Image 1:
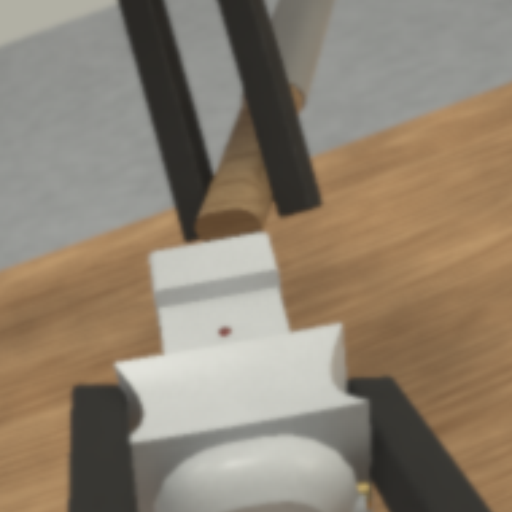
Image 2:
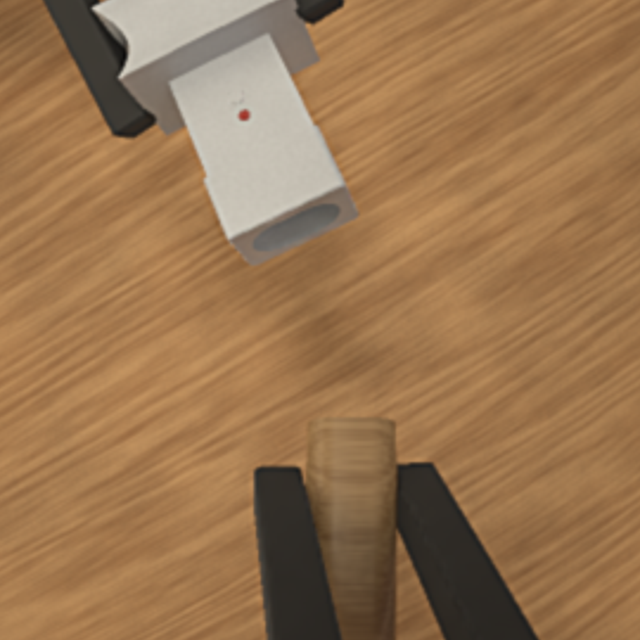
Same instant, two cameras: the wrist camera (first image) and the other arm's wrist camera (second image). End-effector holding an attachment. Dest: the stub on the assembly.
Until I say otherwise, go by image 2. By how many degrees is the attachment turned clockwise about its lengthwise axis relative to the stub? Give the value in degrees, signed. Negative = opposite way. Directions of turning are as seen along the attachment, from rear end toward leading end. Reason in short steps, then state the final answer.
Across its leading end, its midline runs from (239, 254) to (353, 201)
Matched to the stub, that would run from (237, 249) to (354, 207)
So it's rolled about 14° clockwise
So: 14
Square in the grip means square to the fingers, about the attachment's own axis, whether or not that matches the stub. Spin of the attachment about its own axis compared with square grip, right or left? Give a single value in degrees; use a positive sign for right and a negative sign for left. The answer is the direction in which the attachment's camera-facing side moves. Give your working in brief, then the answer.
Across its leading end, its midline runs from (239, 254) to (353, 201)
Square in the fingers, that would run from (244, 257) to (350, 197)
So it's rolled about 11° right
So: 11
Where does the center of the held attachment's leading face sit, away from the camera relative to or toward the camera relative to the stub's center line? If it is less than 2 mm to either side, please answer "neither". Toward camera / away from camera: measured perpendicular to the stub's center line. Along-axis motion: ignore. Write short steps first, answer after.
Image 2: leading end at (296, 228), stub at (351, 424)
Image 1: leading end at (214, 277), stub at (228, 228)
Let g be the gap along the axis, d the offset away from image 2's camera, and s the offset to the right in image 2
s ≈ -9.9 mm
In image 2 it looks 35.5 mm out along the axis: 0.97 g - 0.24 d - 0.01 s = 35.5
In image 1 it looks 9.9 mm out along the axis: 0.67 g + 0.61 d + 0.42 s = 9.9
Solving: g = 33.2 mm, d = -13.4 mm
So: Toward
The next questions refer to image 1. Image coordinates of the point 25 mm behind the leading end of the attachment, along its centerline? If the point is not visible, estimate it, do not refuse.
(229, 357)
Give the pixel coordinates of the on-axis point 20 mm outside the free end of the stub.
(207, 288)
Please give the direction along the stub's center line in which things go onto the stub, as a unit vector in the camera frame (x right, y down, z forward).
[0.33, -0.61, 0.72]
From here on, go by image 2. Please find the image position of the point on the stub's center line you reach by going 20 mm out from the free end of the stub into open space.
(350, 321)
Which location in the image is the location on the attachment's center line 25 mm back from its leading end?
(248, 119)
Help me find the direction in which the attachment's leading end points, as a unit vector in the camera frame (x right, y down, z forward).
[0.34, 0.87, -0.37]
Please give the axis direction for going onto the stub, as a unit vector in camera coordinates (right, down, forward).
[-0.04, 0.92, -0.38]
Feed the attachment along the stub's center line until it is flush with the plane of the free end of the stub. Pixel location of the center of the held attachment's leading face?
(295, 404)
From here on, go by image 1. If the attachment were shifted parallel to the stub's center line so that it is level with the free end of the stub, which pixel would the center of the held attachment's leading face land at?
(249, 175)
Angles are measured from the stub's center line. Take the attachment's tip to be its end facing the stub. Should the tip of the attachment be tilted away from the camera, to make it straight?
No
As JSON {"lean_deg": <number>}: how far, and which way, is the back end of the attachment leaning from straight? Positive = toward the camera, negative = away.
{"lean_deg": 14}
